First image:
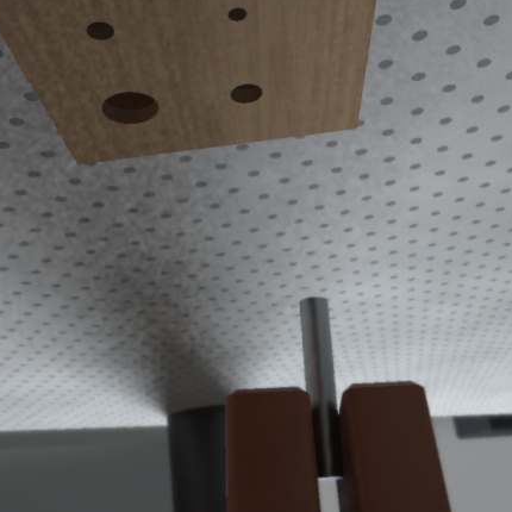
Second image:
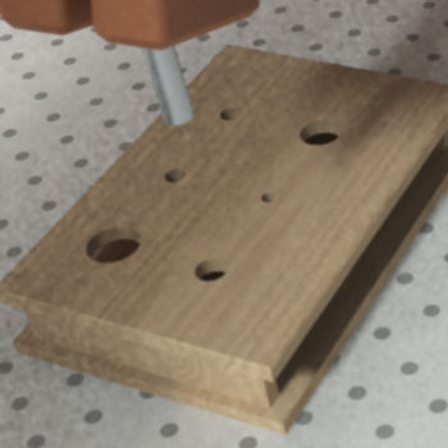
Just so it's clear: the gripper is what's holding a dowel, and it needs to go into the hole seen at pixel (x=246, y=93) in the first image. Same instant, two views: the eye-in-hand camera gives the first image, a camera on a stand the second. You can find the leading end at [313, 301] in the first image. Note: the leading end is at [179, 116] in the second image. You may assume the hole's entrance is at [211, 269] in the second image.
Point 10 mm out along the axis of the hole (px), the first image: [253, 143]
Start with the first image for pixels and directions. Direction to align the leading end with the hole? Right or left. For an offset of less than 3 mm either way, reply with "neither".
Left
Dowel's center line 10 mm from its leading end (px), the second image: [161, 57]
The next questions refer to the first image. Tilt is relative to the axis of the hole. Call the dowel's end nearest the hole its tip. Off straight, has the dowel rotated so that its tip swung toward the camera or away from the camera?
Away from the camera
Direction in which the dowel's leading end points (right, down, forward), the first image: [-0.06, -0.91, 0.42]
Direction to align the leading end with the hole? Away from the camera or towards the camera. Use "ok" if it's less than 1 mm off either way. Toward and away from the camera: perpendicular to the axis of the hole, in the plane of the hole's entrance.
Towards
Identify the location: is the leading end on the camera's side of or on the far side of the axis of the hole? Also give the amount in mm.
Far side, 5.7 mm
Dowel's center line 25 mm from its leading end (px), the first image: [327, 465]
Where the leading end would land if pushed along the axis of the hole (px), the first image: [282, 107]
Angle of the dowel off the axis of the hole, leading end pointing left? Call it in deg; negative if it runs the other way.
-4
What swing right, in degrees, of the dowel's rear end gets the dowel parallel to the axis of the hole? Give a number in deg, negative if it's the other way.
4
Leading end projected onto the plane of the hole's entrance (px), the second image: [225, 299]
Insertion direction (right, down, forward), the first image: [-0.14, -0.91, 0.39]
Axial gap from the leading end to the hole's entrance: 36.9 mm
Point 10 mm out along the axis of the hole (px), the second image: [199, 224]
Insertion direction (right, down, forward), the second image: [0.09, 0.76, 0.65]
